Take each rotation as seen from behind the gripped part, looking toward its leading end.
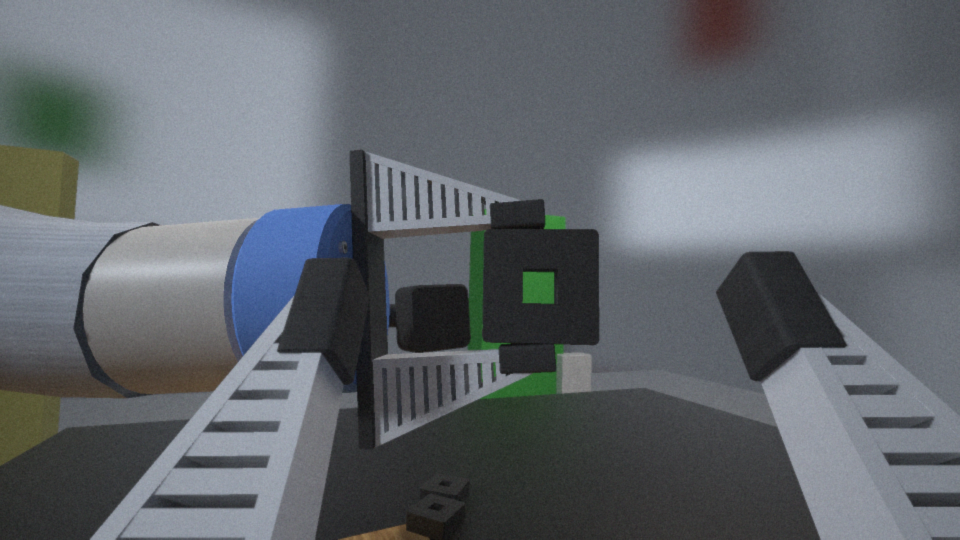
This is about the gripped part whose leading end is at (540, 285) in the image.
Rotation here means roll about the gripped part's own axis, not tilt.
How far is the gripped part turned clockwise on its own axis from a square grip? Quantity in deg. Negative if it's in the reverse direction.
-4

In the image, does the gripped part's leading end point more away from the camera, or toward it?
Toward

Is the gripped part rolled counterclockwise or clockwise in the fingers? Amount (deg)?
Counterclockwise, 4°
